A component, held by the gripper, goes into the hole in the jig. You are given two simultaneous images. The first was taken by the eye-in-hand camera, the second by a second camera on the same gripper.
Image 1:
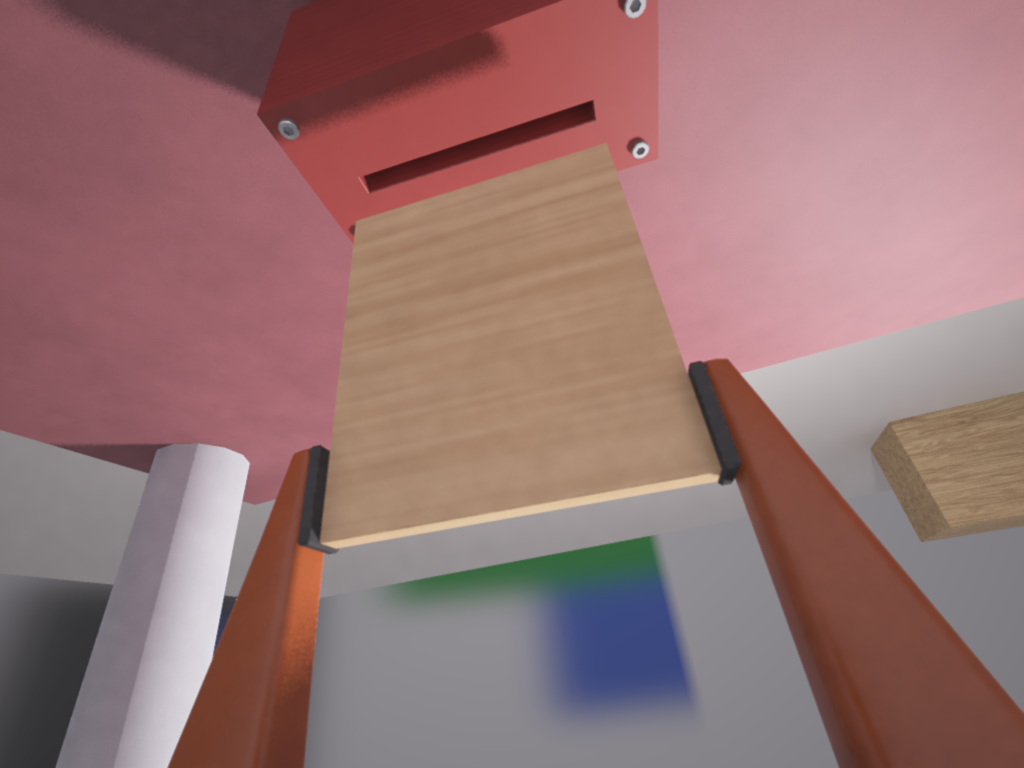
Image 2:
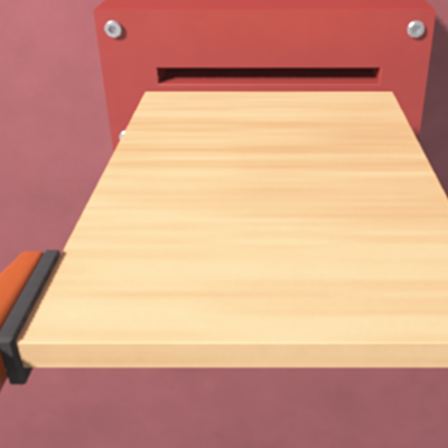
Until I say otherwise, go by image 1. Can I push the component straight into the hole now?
Yes. It's lined up and straight, so push it straight in.
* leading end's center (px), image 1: (478,191)
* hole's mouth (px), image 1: (473,149)
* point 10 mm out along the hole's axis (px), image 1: (475,170)
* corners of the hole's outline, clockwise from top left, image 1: (359,177), (592,100), (595,120), (368,193)
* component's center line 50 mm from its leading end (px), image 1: (492,342)
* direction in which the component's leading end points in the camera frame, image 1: [-0.10, -0.85, 0.52]
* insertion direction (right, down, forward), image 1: [-0.10, -0.85, 0.52]
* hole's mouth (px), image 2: (268,76)
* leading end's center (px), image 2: (268,99)
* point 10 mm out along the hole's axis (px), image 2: (268,88)
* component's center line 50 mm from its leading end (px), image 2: (268,202)
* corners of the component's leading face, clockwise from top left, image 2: (145,91), (391,91), (390,107), (147,107)
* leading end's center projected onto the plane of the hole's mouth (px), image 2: (268,75)
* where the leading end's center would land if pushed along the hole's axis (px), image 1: (474,150)
